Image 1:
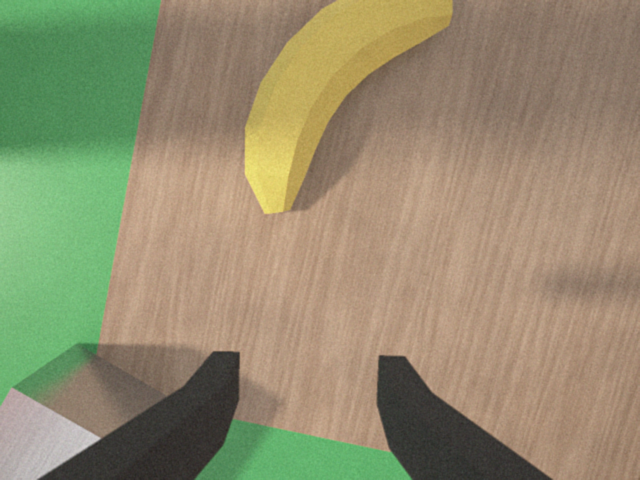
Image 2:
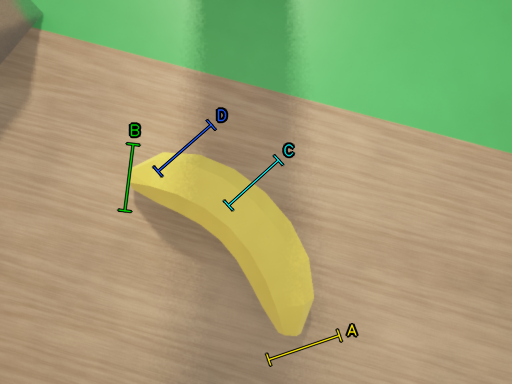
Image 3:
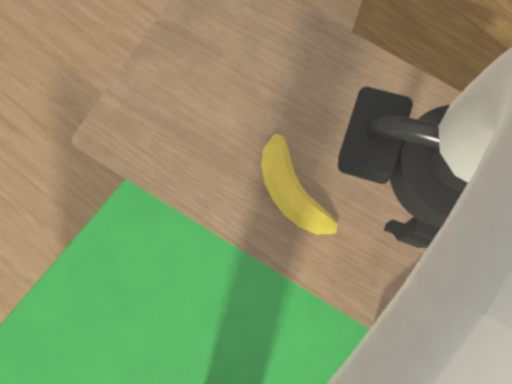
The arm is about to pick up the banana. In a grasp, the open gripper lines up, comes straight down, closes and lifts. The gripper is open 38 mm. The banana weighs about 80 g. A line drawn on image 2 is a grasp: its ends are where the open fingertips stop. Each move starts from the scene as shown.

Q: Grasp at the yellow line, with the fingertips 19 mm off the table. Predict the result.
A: The fingers miss it, and close on air.

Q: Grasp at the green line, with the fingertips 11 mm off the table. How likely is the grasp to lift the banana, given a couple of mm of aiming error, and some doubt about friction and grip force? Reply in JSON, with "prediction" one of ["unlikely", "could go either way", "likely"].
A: {"prediction": "unlikely"}
